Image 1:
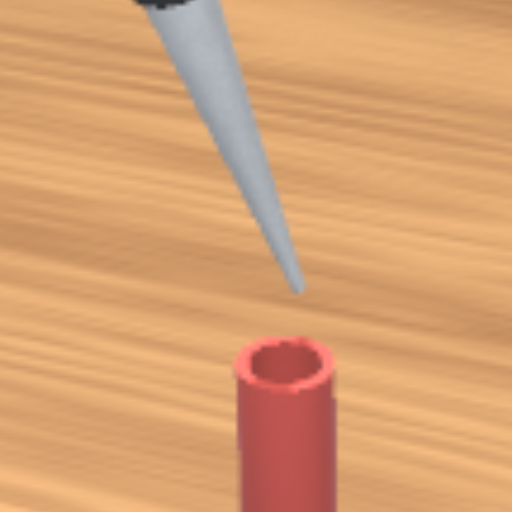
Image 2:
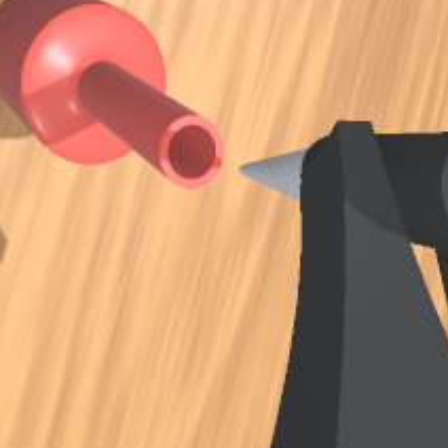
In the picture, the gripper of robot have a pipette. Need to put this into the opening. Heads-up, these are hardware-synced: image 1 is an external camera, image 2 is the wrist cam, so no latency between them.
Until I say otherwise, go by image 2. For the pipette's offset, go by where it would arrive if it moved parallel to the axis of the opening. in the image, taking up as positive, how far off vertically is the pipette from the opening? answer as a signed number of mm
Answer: -1.7 mm
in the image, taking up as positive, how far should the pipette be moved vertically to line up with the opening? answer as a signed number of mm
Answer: +1.7 mm
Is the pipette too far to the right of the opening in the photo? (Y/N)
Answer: Y
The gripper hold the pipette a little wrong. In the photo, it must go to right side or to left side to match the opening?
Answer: Left side
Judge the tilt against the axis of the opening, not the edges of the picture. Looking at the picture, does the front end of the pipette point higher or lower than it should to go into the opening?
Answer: lower
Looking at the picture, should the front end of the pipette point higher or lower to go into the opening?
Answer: higher
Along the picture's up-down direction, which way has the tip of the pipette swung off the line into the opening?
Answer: Downward
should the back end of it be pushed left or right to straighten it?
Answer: right
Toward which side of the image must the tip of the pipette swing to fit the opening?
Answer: Left
